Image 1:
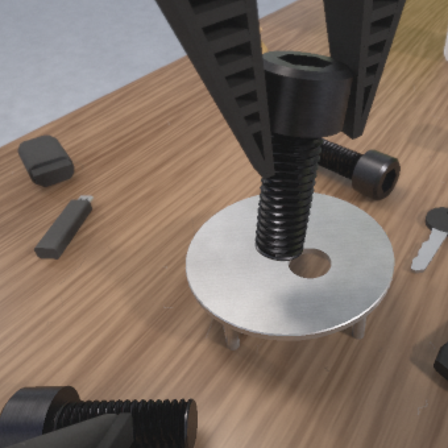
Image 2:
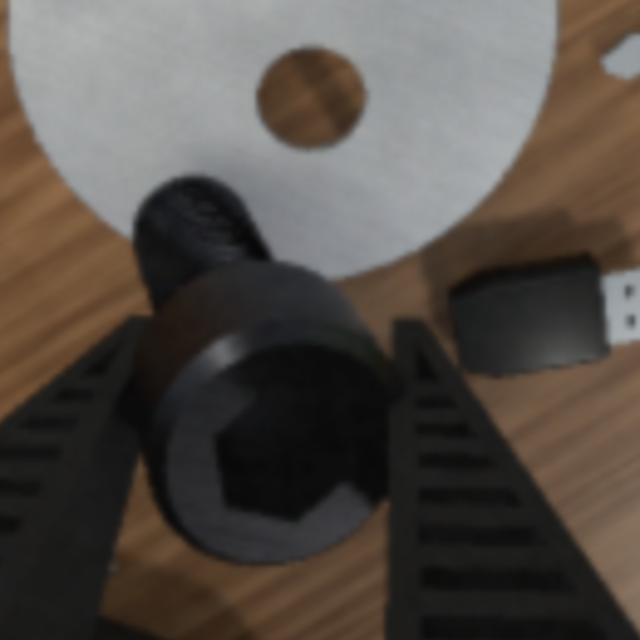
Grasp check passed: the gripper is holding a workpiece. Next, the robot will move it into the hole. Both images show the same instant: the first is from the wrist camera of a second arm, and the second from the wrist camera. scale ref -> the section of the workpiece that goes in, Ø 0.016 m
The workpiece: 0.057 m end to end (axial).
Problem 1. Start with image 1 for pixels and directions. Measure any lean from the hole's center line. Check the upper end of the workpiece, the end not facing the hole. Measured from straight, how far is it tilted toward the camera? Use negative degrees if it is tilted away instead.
-7.8°
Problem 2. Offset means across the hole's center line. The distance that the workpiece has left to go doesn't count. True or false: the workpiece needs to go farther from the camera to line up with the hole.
True
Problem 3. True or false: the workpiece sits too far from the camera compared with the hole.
False
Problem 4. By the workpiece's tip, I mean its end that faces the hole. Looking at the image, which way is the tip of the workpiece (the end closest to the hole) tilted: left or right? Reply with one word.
left
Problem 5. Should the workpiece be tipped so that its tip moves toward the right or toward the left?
Its tip should move toward the right.
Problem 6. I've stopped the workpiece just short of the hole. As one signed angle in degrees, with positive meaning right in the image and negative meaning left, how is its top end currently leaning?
8.9°
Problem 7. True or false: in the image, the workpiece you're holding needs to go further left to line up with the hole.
False
